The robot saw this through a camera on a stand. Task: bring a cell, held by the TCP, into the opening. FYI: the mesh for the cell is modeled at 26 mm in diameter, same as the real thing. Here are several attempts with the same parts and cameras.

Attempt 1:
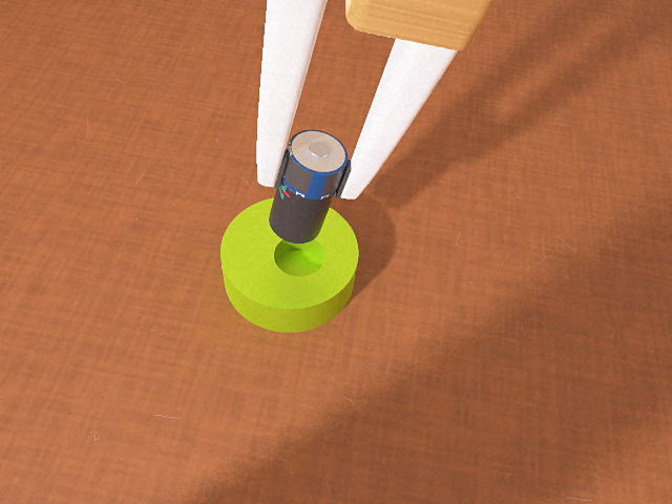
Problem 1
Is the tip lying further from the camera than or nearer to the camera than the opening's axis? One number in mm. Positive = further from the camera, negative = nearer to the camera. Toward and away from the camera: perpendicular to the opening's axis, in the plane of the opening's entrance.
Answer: -2

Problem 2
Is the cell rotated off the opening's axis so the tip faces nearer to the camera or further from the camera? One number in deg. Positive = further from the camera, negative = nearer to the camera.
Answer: -1

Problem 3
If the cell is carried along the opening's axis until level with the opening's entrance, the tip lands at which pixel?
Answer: [294, 257]

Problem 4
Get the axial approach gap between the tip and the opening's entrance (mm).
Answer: 30 mm

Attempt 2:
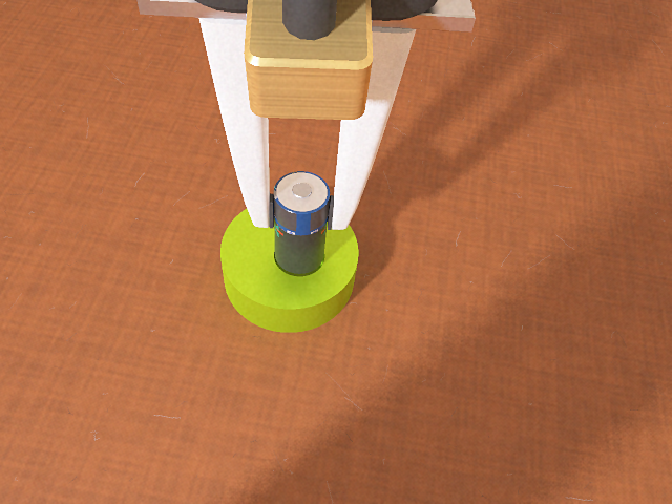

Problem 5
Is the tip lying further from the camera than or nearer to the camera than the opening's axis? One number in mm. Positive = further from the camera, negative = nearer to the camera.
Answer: 0

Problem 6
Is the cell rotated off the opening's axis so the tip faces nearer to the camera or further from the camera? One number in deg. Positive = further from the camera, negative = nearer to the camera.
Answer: 0

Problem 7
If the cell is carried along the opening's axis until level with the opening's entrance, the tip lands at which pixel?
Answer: [299, 255]

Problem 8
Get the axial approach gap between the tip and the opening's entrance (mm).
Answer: 1 mm

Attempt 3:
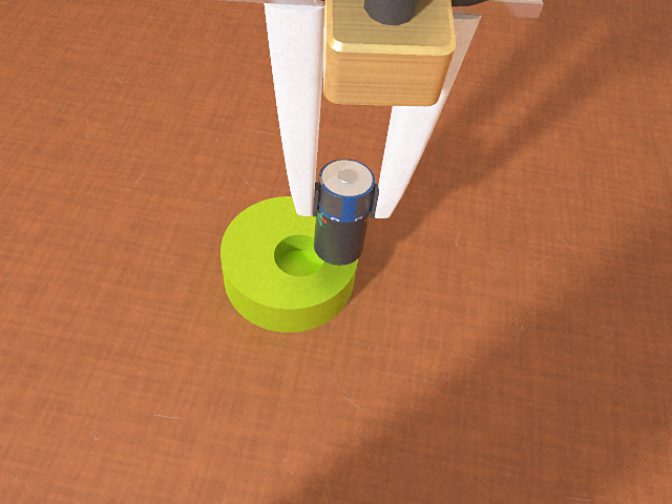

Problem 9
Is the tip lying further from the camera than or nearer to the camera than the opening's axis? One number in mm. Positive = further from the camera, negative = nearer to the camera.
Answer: +3

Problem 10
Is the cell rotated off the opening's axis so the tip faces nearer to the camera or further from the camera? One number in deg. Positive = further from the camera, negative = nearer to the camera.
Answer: -4

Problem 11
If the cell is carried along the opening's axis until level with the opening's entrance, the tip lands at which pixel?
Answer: [337, 253]

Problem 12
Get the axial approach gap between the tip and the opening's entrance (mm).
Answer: 7 mm

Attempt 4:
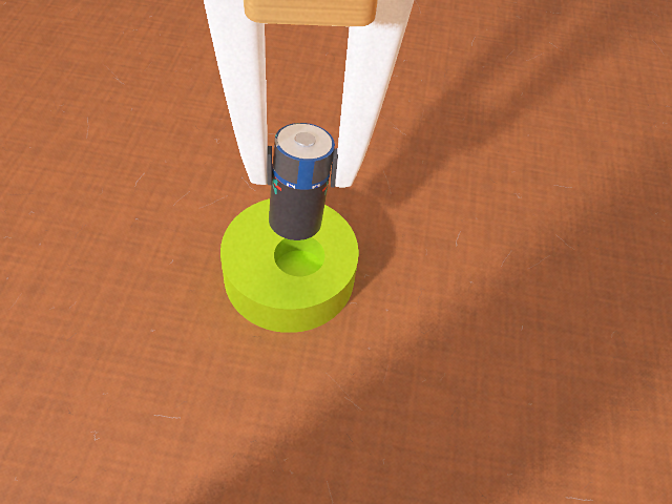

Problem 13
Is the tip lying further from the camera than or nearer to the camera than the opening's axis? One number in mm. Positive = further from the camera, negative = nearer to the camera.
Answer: 0

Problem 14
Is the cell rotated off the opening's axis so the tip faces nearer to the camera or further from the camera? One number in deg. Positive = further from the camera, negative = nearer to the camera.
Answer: -6

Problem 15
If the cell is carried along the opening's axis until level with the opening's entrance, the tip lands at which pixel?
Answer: [294, 254]

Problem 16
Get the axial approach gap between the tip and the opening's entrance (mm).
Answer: 29 mm

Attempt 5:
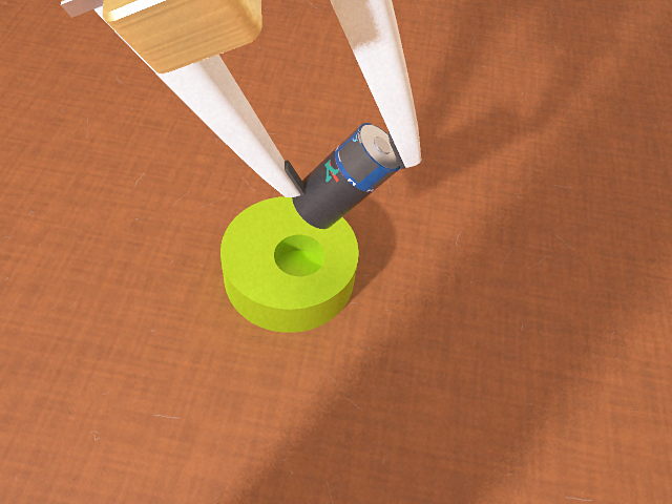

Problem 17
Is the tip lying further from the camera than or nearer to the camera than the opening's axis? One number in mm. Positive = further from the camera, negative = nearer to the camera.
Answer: +6

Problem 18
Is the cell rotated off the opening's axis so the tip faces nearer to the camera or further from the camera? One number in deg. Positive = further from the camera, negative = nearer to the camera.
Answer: -3

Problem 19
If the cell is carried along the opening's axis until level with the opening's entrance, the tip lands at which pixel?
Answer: [310, 247]

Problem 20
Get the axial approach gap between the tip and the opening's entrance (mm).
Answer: 34 mm

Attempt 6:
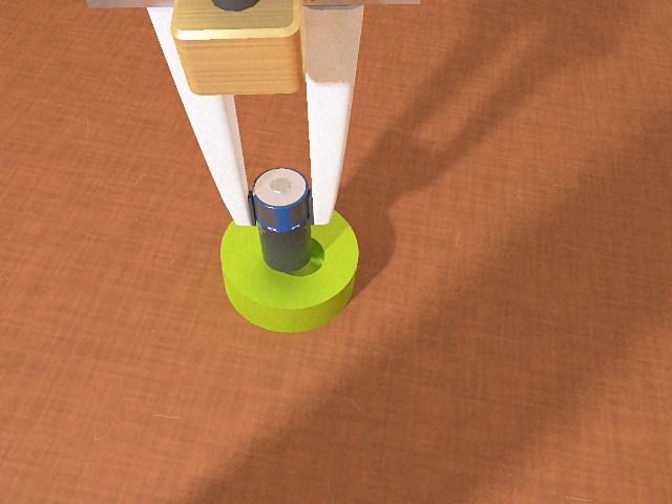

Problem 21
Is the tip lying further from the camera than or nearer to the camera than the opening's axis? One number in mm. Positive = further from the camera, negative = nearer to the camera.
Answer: -1

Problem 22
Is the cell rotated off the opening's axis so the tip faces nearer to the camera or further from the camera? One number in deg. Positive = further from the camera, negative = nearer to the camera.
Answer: -2

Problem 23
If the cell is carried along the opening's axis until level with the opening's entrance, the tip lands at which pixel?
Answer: [287, 255]

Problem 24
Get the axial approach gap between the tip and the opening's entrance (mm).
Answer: 3 mm

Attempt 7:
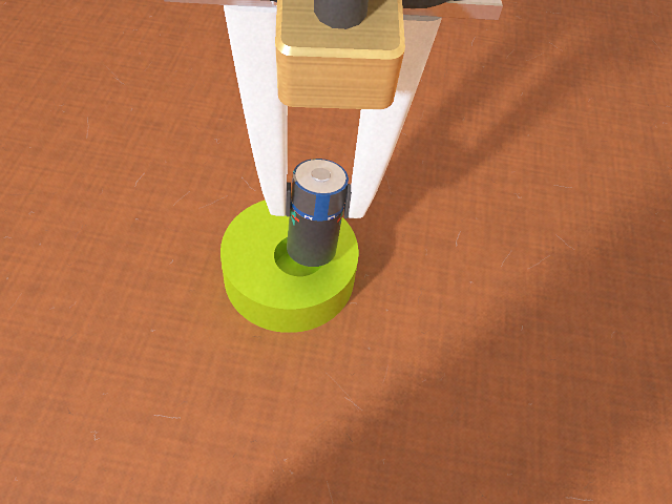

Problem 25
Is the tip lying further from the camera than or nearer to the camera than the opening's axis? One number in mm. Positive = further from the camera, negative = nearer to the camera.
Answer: +1

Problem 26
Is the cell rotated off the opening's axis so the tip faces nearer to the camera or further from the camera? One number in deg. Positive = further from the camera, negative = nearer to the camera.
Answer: -7

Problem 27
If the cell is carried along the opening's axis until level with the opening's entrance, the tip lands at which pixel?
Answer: [311, 254]

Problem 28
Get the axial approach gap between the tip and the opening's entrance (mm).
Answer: 6 mm

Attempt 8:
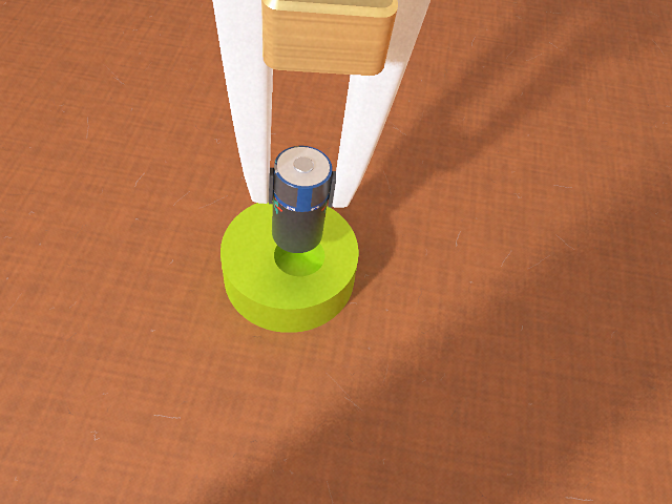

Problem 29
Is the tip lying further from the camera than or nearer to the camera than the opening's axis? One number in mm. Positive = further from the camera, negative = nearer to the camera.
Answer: +3

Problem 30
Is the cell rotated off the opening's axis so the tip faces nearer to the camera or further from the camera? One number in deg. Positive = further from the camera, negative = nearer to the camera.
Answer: 0

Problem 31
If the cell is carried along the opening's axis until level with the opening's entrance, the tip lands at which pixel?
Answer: [296, 250]

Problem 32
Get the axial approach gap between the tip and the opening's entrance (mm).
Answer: 15 mm
